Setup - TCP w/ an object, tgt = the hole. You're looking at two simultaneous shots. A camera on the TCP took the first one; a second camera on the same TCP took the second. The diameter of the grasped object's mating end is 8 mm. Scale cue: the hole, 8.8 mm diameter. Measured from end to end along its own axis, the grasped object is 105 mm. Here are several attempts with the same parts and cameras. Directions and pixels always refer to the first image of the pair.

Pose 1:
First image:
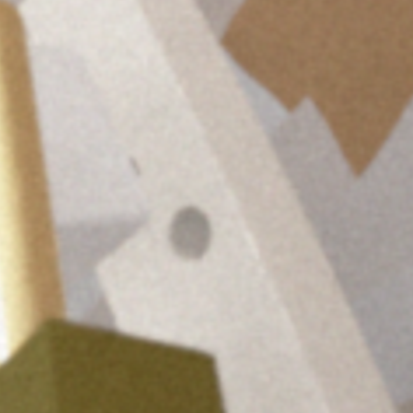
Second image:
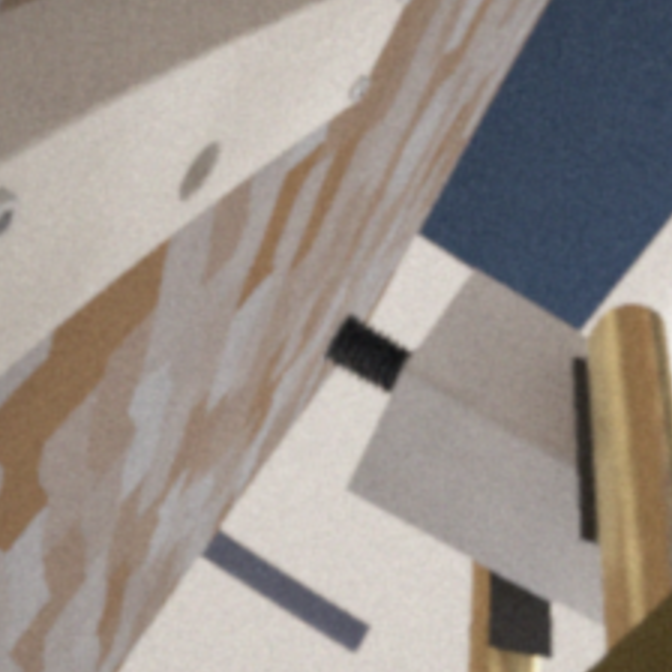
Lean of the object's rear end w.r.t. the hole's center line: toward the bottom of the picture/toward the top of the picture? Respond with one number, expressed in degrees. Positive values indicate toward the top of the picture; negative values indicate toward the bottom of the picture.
-2

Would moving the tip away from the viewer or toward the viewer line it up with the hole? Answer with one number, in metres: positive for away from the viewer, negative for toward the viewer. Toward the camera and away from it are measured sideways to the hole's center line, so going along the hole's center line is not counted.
0.010

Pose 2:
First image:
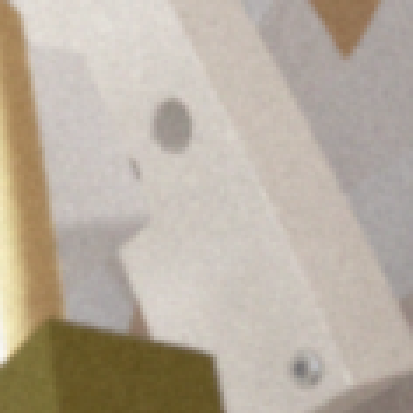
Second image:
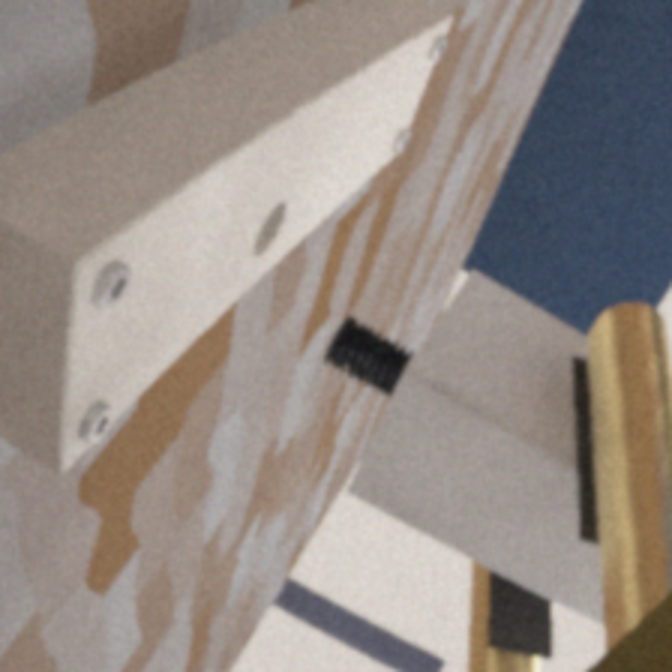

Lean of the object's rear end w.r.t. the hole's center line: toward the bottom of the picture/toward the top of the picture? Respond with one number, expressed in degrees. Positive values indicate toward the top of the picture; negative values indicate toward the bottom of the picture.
1

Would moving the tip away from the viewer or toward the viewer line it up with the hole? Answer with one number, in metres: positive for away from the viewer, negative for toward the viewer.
0.008
